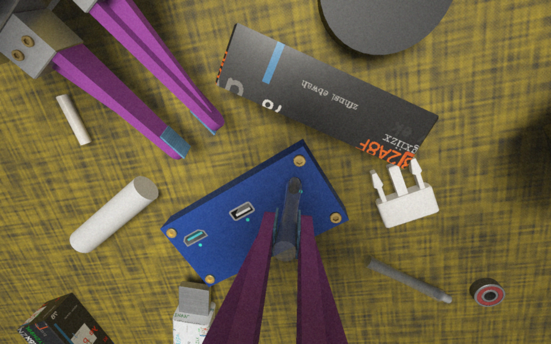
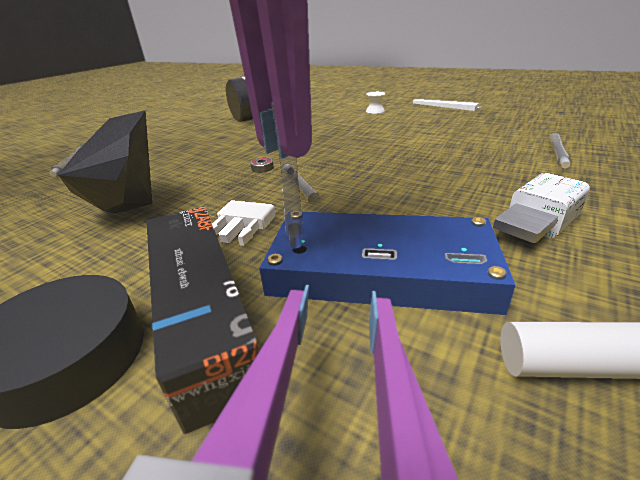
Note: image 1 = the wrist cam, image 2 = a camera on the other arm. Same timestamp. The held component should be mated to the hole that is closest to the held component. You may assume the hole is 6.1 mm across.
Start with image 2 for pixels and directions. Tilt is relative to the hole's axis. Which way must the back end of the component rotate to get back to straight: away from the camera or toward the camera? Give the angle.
Away from the camera, 2°
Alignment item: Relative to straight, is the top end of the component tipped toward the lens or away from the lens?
The top end is tipped 2° toward the lens.
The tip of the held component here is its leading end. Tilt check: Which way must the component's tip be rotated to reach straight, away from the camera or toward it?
The tip must be rotated 2° toward the camera.
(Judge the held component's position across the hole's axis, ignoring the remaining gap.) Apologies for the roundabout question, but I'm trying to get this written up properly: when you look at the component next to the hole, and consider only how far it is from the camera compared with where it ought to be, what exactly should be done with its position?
Move it farther from the camera
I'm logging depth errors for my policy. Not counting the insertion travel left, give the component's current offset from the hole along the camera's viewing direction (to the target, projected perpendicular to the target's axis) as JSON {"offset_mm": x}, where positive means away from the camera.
{"offset_mm": -1.3}
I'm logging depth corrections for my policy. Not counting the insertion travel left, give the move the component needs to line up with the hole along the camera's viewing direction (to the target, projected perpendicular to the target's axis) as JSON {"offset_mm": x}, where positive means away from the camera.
{"offset_mm": 1.3}
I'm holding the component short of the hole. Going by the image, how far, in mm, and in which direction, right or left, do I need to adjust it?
1.5 mm, right
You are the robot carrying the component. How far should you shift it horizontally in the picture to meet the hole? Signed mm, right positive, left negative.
+1.5 mm
